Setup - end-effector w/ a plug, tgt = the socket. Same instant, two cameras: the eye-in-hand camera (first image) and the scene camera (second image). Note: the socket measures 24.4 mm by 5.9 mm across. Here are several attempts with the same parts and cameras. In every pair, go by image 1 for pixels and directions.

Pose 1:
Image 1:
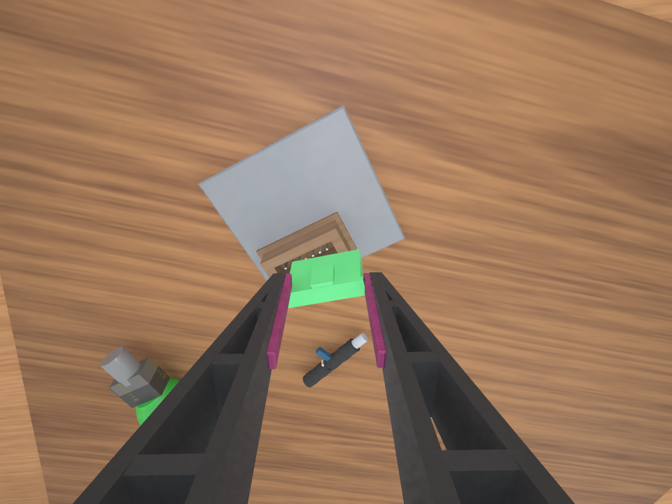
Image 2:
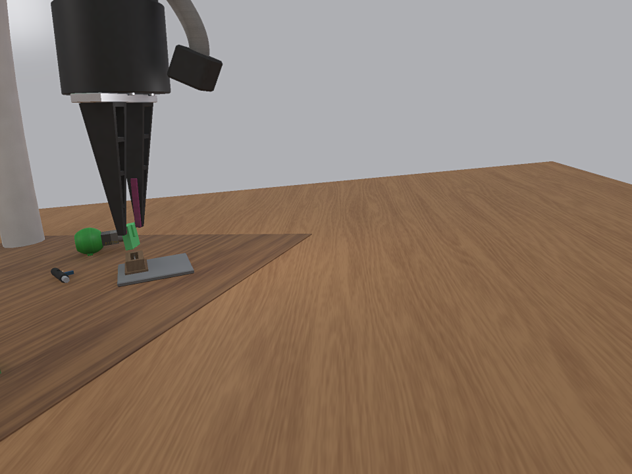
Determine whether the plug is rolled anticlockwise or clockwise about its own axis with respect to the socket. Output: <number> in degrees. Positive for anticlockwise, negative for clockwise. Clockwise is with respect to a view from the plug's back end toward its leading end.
-13

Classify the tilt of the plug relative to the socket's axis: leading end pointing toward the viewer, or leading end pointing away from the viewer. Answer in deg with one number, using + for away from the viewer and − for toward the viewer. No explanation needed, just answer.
-6

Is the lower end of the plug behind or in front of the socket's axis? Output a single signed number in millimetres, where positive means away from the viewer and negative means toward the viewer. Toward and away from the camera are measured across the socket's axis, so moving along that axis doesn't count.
-5

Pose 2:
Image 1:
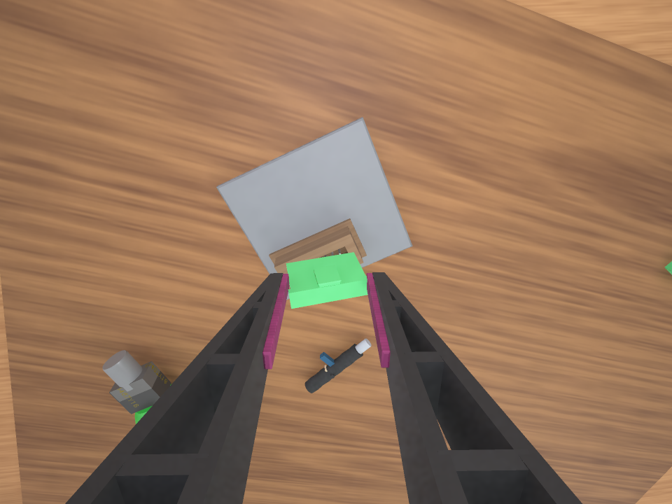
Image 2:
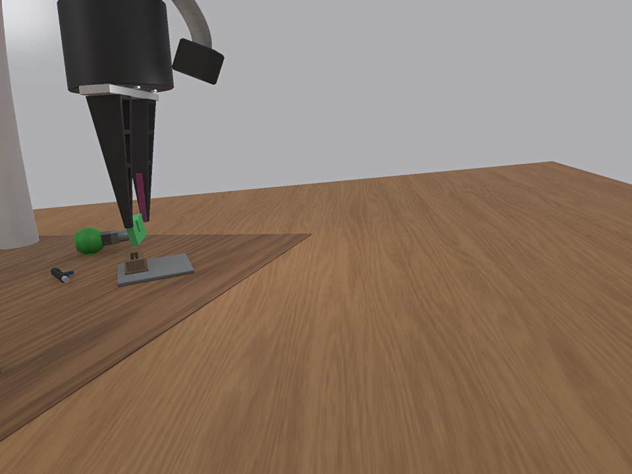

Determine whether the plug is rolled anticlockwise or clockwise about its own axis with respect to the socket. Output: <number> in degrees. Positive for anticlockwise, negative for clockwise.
-19

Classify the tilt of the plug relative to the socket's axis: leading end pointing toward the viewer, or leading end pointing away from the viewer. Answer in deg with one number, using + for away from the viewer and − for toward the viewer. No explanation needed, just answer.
-5

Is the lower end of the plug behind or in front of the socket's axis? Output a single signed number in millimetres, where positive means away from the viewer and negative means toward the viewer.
-7

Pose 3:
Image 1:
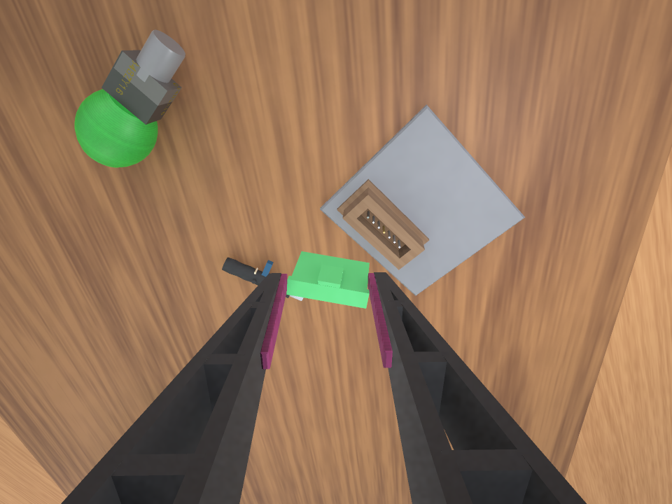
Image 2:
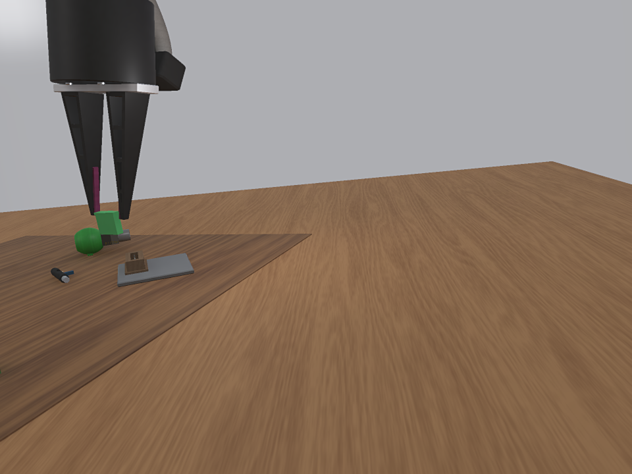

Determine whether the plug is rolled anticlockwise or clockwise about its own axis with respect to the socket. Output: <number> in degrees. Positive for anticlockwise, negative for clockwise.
36

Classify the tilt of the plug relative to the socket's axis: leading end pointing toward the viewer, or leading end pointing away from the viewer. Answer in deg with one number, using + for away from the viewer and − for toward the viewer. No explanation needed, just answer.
-1

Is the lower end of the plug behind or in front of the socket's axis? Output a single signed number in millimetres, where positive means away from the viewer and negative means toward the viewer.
3

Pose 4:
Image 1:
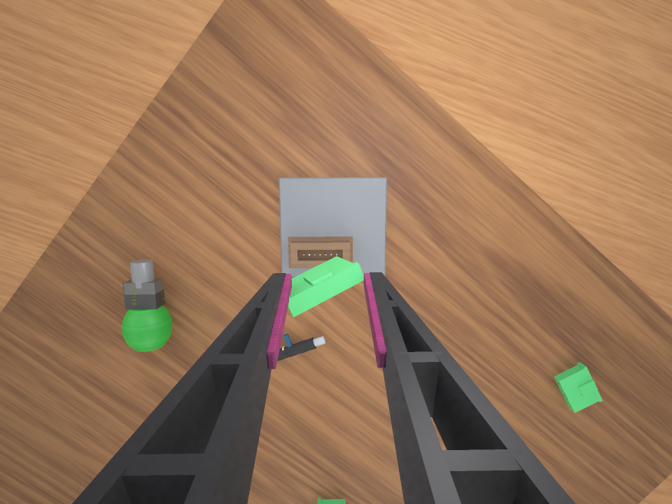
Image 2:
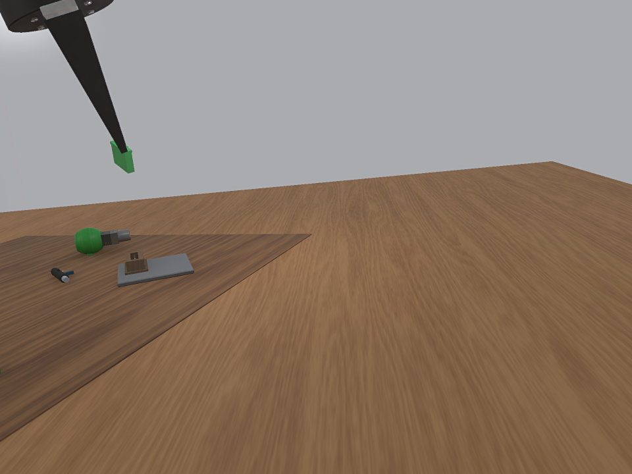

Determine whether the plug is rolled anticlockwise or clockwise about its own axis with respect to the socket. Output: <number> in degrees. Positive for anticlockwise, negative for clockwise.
22

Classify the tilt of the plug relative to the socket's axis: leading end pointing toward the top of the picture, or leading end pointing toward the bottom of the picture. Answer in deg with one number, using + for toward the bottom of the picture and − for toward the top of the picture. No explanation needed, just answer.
1

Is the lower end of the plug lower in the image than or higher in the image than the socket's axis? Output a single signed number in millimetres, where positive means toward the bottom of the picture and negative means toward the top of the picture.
-4

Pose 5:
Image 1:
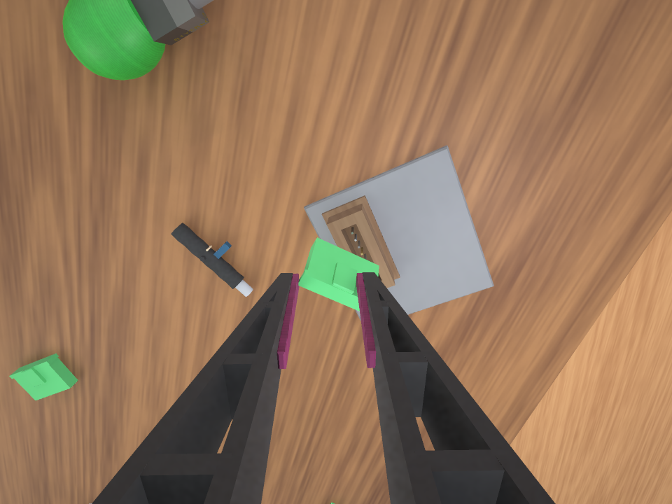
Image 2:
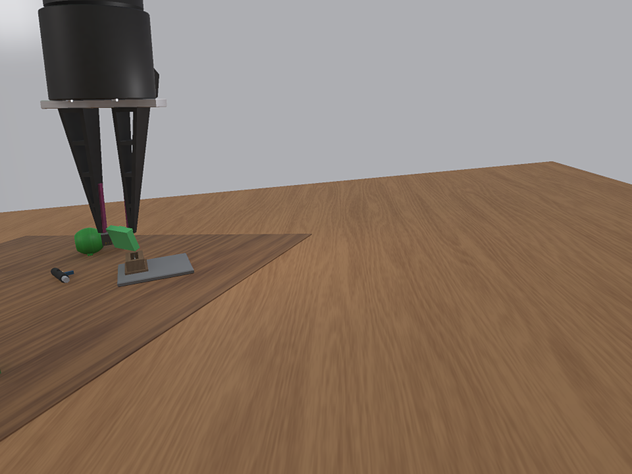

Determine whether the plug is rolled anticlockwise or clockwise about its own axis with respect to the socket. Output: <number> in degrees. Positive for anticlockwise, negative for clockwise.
38

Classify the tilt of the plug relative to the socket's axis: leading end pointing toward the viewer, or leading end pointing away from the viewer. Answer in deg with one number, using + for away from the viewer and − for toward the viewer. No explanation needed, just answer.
-19

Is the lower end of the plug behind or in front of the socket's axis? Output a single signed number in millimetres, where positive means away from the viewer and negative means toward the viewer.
-2
